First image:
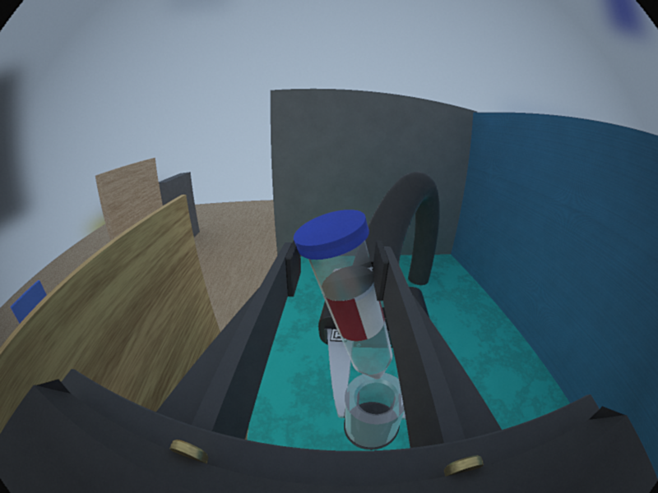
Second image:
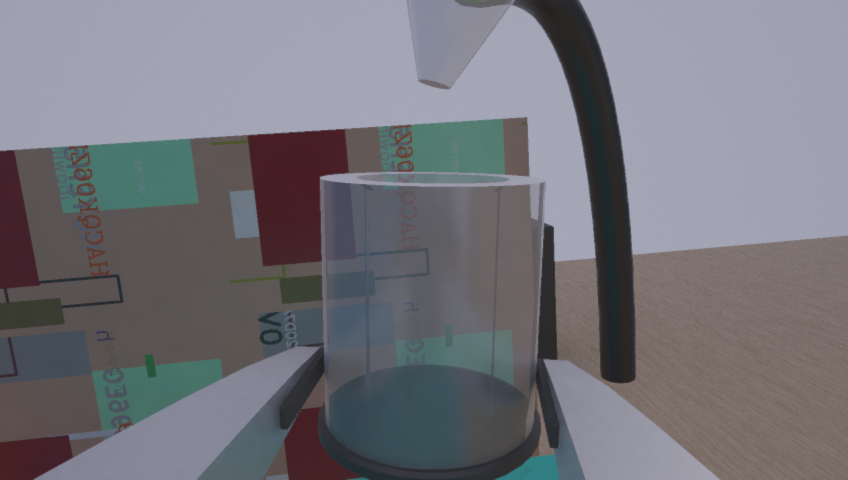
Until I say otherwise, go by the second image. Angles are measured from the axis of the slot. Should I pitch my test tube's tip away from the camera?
Yes.
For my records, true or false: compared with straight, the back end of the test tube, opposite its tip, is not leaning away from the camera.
False
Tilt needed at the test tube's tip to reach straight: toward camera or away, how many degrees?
Away, 4°
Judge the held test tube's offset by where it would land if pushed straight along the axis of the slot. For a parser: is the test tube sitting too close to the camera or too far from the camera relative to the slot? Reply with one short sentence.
It is too close to the camera.
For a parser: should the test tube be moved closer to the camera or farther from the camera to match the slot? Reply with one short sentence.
It should be moved farther from the camera.
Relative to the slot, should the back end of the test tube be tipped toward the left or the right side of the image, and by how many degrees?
Toward the left side, 13 degrees
